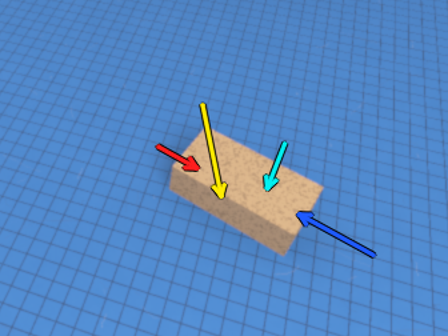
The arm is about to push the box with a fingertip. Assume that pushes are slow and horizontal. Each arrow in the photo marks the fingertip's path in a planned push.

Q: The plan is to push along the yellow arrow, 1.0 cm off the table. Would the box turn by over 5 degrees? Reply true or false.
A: true
